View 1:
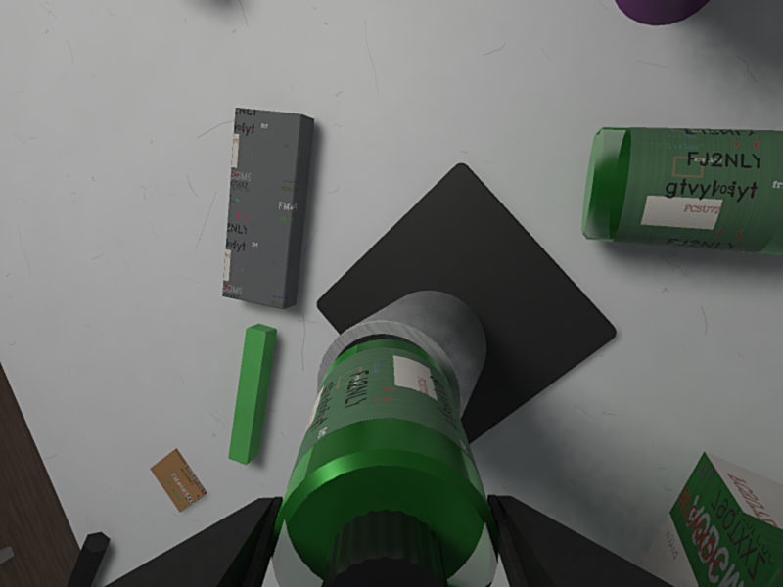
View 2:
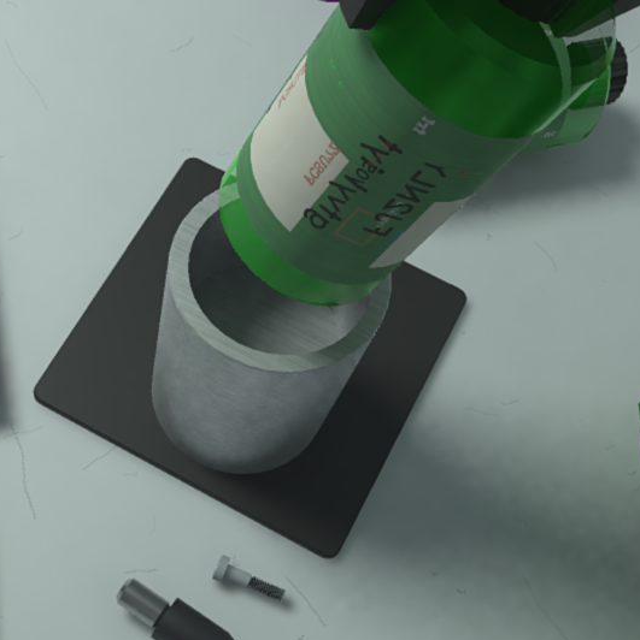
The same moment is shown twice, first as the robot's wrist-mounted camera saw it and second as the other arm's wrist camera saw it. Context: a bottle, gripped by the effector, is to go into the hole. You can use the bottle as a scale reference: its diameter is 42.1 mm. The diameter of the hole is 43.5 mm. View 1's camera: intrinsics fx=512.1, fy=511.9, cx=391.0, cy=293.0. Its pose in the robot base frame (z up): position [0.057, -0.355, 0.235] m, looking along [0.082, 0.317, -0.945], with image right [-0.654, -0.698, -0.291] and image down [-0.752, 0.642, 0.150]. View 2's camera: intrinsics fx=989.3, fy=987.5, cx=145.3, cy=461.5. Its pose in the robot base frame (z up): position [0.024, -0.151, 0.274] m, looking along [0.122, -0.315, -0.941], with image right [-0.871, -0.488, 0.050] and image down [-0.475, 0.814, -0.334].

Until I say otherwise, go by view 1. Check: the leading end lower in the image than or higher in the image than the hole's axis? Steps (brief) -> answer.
Leading end at (385, 400), hole at (386, 395)
Gap along the axis ≈ 12.3 mm
Pushed straight in, it lands at (395, 388)
Its miss has a component of 7.8 px up in the image
Scale that way ≈ 2.79 px/mm
Offset = 7.8 / 2.79 = 2.8 mm
So: higher
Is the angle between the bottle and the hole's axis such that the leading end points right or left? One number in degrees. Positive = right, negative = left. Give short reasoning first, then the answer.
Leading end at (385, 400)
50 mm back along its center line: (385, 490)
If it were straight, that would be at (318, 477)
The difference has a component of 63.8 px right
At about 4.2 px/mm, that's 63.8 / 4.2 = 15.2 mm
Its rear end leans asin(15.2 / 50) = 18° that way, so its leading end points left
So: -18
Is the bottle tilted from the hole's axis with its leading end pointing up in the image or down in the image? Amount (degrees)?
up, 2°
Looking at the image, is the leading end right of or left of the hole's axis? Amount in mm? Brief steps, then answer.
Leading end at (385, 400), hole at (386, 395)
Gap along the axis ≈ 12.3 mm
Pushed straight in, it lands at (395, 388)
Its miss has a component of 9.9 px right
Scale that way ≈ 2.8 px/mm
Offset = 9.9 / 2.8 = 3.5 mm
So: right, 3.5 mm
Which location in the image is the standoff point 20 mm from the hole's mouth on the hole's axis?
(366, 417)
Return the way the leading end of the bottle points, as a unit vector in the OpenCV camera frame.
[-0.01, -0.19, 0.98]
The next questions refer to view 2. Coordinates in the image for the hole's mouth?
(280, 271)
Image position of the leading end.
(300, 228)
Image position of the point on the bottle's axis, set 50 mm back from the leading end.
(435, 70)
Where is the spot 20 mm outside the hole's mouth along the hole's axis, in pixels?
(297, 223)
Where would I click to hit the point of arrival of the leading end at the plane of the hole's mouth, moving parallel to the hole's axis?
(290, 257)
